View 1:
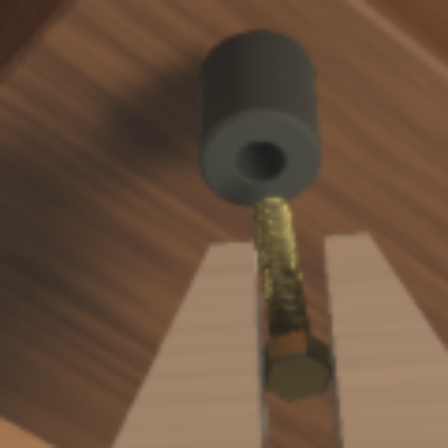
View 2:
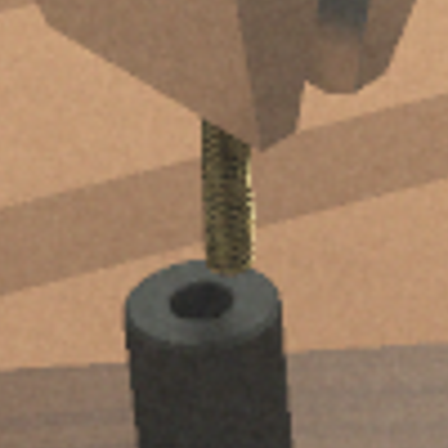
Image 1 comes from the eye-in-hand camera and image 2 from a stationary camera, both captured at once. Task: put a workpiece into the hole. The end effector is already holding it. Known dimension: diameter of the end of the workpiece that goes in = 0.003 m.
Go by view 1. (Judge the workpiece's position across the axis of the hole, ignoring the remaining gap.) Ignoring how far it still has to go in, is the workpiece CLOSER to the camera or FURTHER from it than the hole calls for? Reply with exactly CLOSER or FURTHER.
FURTHER
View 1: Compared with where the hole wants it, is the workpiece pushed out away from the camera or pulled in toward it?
Pushed out
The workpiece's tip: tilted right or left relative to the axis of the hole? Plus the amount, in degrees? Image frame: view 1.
Left, 4°
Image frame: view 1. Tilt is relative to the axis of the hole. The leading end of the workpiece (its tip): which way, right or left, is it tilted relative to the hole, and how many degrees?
Left, 4°
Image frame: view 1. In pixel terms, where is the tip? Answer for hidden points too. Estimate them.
(269, 210)
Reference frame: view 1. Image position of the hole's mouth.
(259, 162)
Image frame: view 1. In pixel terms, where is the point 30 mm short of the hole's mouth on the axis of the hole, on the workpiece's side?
(272, 439)
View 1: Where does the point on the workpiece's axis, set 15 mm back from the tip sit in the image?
(291, 340)
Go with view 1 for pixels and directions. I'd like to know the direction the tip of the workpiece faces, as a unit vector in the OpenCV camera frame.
[0.00, -0.68, 0.73]
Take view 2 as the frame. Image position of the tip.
(229, 263)
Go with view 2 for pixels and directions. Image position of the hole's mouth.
(201, 300)
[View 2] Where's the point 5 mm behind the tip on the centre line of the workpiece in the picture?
(227, 191)
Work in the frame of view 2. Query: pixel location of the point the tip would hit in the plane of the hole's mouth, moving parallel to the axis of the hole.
(233, 309)
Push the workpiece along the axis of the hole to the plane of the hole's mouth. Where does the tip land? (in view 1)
(268, 184)
